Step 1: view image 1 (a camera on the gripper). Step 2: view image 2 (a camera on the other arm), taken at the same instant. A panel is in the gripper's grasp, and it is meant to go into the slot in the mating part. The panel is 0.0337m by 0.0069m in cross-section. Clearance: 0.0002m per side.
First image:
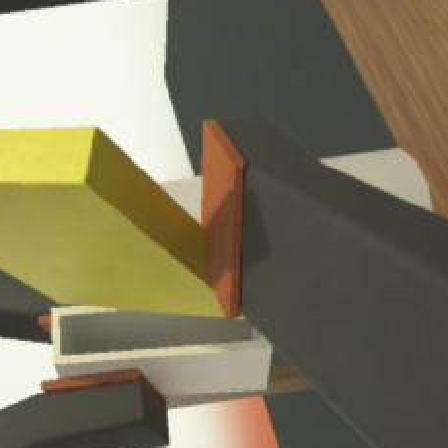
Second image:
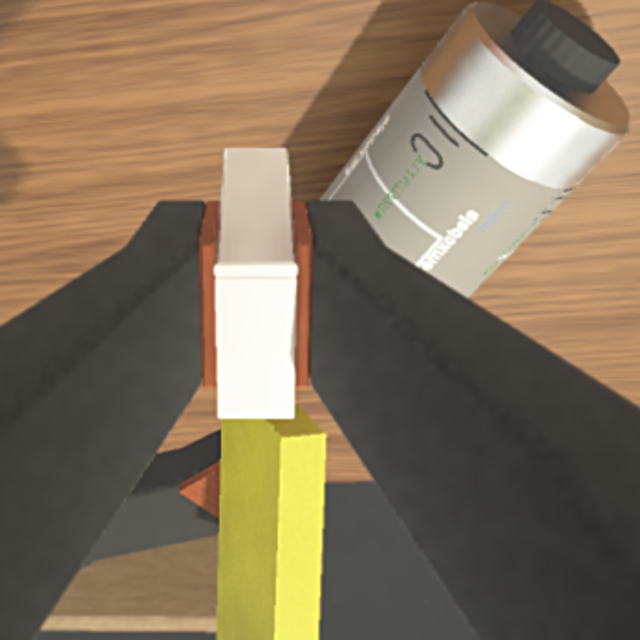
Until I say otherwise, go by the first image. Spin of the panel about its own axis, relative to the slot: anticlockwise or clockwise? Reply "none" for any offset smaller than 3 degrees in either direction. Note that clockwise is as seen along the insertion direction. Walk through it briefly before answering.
Across its leading end, its midline runs from (148, 311) to (155, 270)
Matched to the slot, that would run from (154, 311) to (149, 270)
So it's rolled about 16° clockwise
Final answer: clockwise
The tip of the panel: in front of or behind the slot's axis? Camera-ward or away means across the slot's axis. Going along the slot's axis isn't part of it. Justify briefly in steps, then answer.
The first image: leading end at (151, 290), slot at (157, 327)
The second image: leading end at (269, 395), slot at (255, 338)
Let g be the gap along the axis, d the offset away from the first image's camera, and s the offset to the right in the first image
s ≈ 0.1 mm
In the first image it looks 5.9 mm out along the axis: 0.34 g + 0.94 d = 5.9
In the second image it looks 9.3 mm out along the axis: 0.81 g + 0.04 d - 0.59 s = 9.3
Solving: g = 11.4 mm, d = 2.1 mm
Final answer: behind
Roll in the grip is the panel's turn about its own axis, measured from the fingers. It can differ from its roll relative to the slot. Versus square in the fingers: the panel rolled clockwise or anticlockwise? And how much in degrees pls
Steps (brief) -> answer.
Across its leading end, its midline runs from (148, 311) to (155, 270)
Square in the fingers, that would run from (153, 311) to (150, 270)
So it's rolled about 16° clockwise
Final answer: 16 degrees clockwise
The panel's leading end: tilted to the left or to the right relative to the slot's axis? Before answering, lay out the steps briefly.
Leading end at (151, 290)
30 mm back along its center line: (64, 226)
If it were straight, that would be at (137, 207)
The difference has a component of 75.7 px to the left
At about 7.3 px/mm, that's 75.7 / 7.3 = 10.4 mm
Its back end leans asin(10.4 / 30) = 20° that way, so its leading end points to the right
Final answer: right
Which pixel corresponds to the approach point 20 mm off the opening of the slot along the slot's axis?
(150, 282)
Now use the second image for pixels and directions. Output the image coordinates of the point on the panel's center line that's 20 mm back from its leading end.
(265, 511)
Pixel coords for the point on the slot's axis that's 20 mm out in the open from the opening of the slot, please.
(255, 435)
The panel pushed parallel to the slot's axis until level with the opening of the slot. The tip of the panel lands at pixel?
(269, 338)
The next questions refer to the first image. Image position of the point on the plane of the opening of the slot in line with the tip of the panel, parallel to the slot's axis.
(156, 315)
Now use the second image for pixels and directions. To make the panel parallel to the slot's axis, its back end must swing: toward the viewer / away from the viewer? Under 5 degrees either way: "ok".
away
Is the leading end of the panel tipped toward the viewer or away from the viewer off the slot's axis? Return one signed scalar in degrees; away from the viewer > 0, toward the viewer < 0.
20
